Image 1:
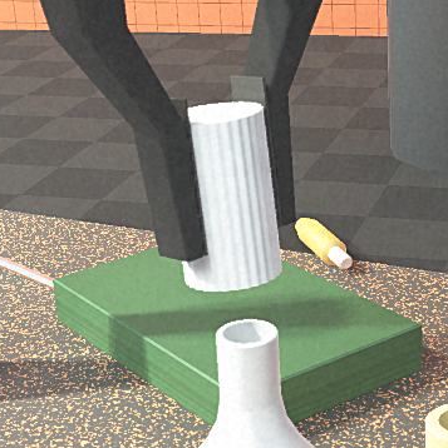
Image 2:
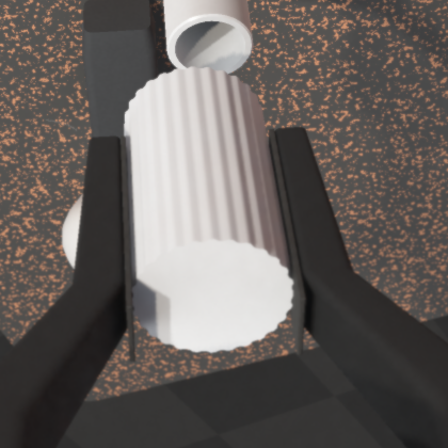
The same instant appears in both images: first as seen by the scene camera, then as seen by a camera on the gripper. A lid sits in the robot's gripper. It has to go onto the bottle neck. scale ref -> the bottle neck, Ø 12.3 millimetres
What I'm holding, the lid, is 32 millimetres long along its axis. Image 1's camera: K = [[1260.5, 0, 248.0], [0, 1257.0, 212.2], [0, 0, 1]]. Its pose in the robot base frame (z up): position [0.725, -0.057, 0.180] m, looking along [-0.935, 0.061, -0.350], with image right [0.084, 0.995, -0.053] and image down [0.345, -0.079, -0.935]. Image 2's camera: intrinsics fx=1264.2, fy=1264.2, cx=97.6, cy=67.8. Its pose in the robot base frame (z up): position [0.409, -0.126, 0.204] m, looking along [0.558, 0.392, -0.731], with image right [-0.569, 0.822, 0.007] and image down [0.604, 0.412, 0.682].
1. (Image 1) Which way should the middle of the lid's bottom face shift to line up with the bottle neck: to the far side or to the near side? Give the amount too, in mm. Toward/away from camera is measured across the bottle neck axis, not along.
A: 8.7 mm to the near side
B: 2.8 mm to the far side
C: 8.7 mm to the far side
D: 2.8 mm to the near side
B
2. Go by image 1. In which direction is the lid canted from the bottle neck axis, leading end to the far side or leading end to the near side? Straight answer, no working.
near side
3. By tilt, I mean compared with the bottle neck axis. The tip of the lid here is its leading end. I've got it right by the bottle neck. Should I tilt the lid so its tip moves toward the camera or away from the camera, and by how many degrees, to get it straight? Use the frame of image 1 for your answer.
Tip away from the camera, 5.0°
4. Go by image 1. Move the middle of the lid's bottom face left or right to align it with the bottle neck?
right
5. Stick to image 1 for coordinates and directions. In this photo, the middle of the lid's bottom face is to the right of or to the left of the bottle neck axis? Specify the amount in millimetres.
left, 1.9 mm
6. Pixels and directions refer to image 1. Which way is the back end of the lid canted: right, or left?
It's canted left.
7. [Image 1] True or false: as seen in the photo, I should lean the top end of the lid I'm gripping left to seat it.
False
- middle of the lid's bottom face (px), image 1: x=233, y=274
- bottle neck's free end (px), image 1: x=247, y=332
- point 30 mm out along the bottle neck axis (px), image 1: x=238, y=190
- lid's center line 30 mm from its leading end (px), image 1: x=213, y=123
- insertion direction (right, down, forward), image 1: [0.05, 0.94, 0.35]
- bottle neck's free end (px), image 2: x=210, y=47
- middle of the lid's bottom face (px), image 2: x=193, y=122
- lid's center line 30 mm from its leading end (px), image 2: x=211, y=285
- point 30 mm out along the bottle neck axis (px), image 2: x=227, y=208
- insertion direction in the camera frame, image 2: [-0.01, -0.68, 0.73]
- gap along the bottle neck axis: 13.9 mm
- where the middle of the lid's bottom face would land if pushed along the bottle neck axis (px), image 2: x=187, y=53
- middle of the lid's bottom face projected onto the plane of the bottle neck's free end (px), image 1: x=237, y=339
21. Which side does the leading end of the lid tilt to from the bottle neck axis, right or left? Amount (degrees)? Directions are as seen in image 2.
left, 0.8 degrees
